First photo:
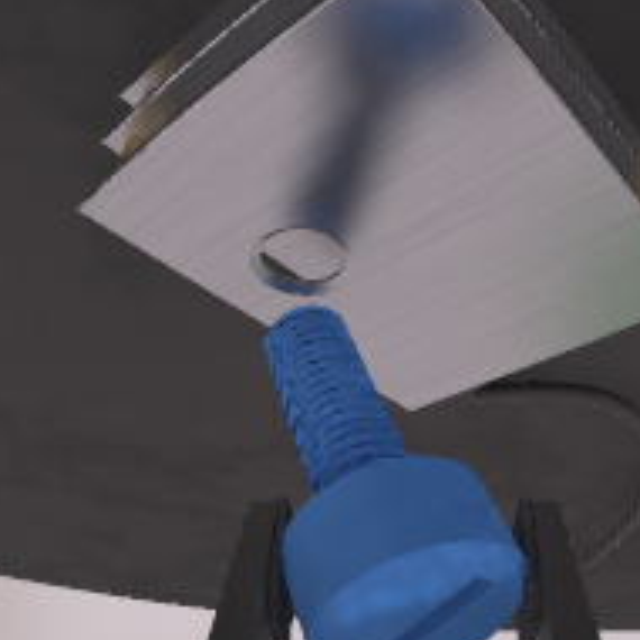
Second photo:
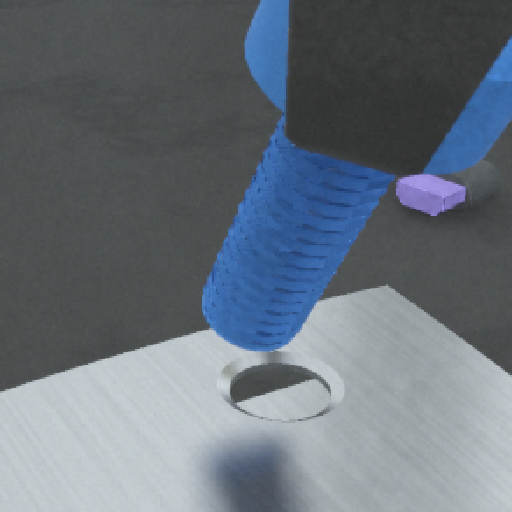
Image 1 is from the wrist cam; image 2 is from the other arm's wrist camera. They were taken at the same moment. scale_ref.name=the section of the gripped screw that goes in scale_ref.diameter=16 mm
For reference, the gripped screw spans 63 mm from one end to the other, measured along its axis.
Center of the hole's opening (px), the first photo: [302, 263]
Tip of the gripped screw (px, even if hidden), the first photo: [305, 338]
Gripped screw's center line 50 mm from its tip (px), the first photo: [392, 550]
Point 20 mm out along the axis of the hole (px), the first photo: [293, 353]
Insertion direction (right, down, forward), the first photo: [0.00, -0.83, 0.55]
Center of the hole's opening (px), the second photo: [281, 384]
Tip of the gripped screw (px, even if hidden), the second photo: [250, 311]
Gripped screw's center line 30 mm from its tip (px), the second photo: [320, 177]
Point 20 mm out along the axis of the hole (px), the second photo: [289, 274]
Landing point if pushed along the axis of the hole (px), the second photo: [246, 384]
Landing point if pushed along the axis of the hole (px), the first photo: [311, 280]

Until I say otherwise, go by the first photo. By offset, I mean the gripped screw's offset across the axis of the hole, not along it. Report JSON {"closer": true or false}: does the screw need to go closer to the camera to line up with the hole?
{"closer": true}

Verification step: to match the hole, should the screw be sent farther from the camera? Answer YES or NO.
NO

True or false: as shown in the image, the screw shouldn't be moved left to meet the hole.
False

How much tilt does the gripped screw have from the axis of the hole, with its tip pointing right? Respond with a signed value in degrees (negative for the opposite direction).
-16

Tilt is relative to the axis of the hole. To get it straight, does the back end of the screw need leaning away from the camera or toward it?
Away from the camera

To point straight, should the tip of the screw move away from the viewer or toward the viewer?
toward
